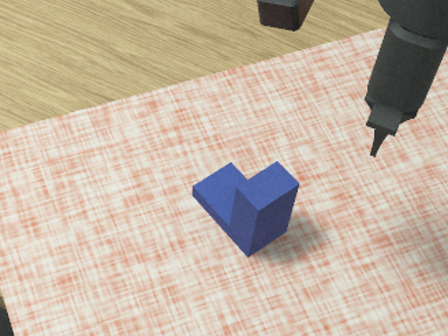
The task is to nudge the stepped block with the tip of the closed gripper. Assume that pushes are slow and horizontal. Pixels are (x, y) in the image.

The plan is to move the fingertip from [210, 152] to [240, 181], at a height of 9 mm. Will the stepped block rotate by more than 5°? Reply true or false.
true
